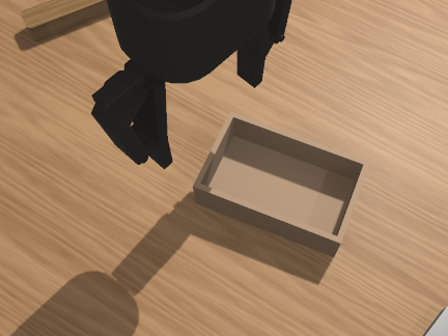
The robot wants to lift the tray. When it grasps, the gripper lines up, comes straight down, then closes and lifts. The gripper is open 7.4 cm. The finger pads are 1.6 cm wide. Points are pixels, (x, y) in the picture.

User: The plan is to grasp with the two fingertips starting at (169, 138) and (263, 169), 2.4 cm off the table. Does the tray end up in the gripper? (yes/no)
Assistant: yes
